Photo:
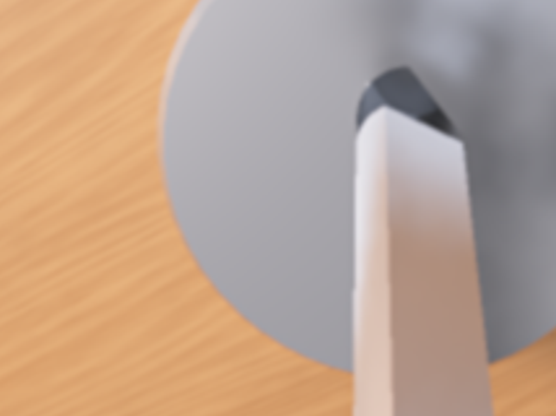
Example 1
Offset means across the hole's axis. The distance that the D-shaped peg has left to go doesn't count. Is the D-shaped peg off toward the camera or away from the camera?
toward the camera
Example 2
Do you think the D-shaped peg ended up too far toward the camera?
Yes
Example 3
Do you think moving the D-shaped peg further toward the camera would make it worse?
Yes
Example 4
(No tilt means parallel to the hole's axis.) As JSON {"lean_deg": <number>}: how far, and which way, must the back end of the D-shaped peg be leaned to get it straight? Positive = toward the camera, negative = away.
{"lean_deg": 14}
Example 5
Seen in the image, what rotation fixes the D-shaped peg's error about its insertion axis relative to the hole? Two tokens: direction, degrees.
clockwise 22
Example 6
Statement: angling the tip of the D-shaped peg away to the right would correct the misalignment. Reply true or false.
true
